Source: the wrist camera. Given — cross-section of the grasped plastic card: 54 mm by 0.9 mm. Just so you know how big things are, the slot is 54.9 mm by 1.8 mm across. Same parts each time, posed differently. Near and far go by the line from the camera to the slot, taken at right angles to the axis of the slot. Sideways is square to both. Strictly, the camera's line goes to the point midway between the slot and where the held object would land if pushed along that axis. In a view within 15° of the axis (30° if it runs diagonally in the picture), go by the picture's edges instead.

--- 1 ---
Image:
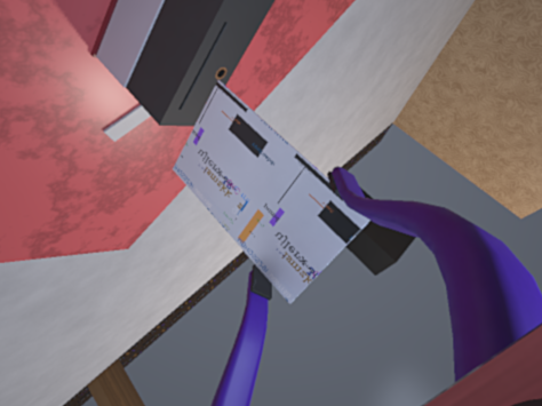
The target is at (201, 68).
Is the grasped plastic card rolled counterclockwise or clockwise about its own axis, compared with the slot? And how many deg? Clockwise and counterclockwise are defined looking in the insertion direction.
4 deg counterclockwise

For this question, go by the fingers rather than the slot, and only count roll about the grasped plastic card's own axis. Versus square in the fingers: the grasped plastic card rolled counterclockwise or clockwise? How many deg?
4 deg counterclockwise

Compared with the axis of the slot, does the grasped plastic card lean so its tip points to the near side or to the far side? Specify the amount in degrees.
1 deg to the near side

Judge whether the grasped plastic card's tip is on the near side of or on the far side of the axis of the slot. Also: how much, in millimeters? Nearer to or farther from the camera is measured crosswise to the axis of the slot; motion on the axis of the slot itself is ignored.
8 mm to the near side

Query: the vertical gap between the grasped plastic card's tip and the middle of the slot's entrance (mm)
29

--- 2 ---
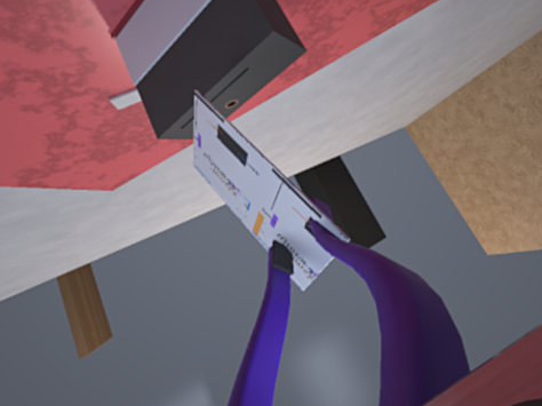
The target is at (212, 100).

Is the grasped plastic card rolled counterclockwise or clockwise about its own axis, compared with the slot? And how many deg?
31 deg counterclockwise

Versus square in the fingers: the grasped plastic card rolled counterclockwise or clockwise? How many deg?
31 deg counterclockwise

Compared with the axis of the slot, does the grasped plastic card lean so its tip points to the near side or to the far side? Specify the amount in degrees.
11 deg to the far side

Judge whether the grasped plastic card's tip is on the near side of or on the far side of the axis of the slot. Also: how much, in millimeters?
7 mm to the near side

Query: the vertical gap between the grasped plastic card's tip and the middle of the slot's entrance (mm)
16

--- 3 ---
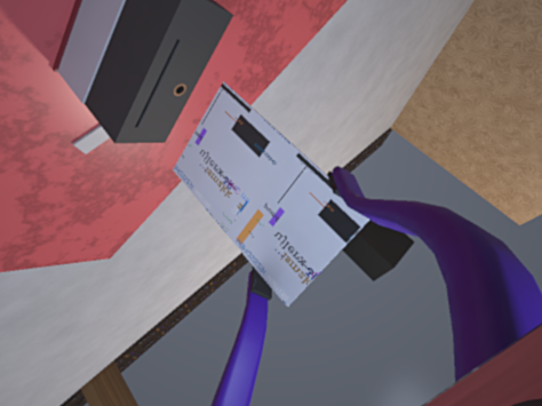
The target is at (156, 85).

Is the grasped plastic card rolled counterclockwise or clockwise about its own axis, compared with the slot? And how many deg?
0 deg

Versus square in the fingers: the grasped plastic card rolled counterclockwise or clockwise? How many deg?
0 deg

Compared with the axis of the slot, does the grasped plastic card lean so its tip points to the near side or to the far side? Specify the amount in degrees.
0 deg

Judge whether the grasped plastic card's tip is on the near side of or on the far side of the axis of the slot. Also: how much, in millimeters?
0 mm

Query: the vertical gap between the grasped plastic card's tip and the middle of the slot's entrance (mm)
37

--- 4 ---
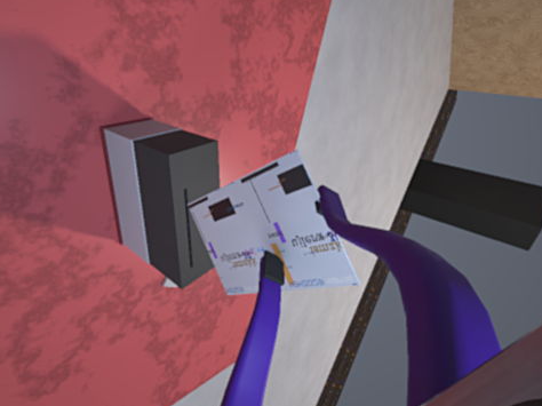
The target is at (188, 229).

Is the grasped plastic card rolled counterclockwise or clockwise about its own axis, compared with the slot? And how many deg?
1 deg clockwise

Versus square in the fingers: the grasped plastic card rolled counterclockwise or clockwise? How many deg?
30 deg counterclockwise

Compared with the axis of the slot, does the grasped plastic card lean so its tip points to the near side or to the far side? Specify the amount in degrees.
28 deg to the far side

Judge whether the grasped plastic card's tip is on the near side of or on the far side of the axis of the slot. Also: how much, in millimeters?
3 mm to the near side

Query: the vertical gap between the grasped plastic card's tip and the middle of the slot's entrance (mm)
23

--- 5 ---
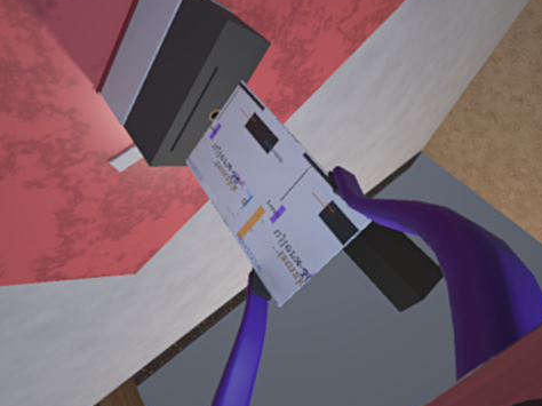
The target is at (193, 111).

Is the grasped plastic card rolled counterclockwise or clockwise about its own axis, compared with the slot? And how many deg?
2 deg clockwise

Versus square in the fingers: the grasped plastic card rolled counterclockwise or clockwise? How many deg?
2 deg clockwise

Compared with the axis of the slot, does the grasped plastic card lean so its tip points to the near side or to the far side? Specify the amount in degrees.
0 deg

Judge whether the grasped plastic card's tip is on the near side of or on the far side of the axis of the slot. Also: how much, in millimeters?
2 mm to the near side

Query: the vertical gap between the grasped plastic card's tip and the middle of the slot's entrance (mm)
16

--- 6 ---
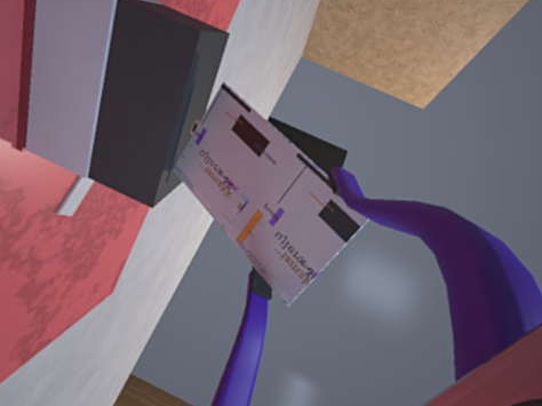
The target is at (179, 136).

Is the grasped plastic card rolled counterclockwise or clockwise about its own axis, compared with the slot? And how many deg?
5 deg clockwise

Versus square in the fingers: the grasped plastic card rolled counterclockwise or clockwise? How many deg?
0 deg

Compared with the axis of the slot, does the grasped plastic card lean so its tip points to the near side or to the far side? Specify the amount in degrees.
18 deg to the far side

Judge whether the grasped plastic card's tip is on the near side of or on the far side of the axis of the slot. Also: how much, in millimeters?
1 mm to the far side

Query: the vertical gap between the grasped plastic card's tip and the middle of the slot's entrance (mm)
5
